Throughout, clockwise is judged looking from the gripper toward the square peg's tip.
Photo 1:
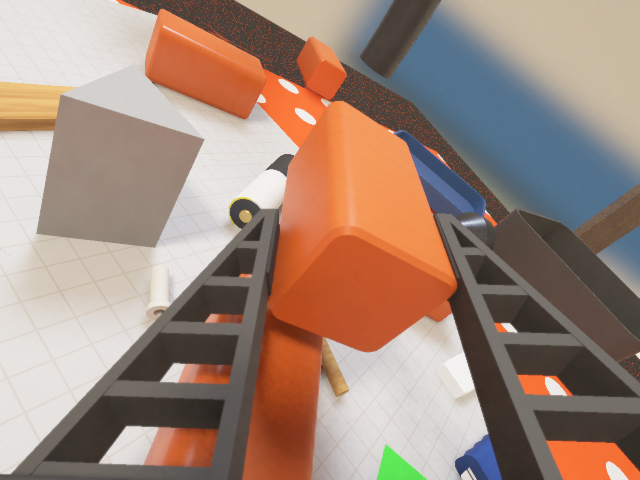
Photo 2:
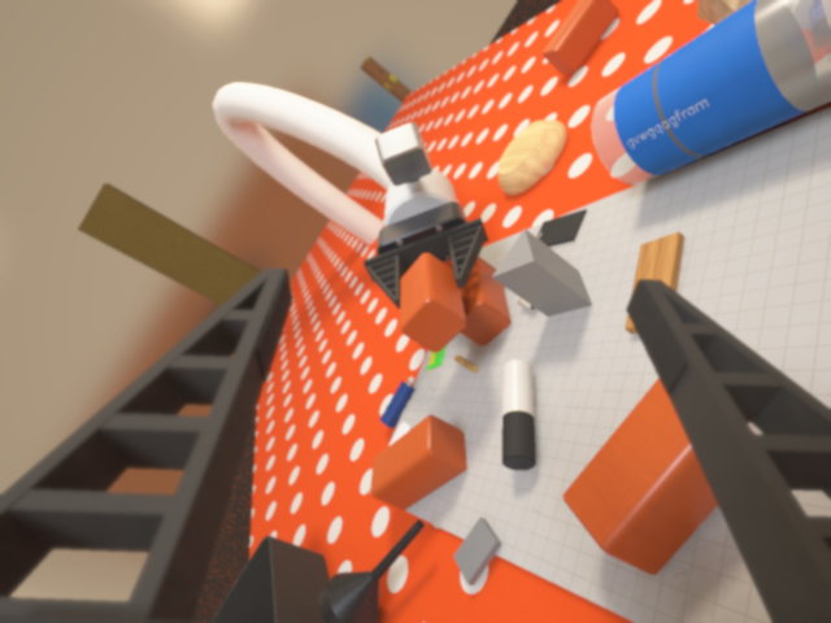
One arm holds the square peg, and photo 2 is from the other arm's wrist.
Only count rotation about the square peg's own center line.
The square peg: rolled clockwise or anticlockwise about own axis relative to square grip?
Clockwise
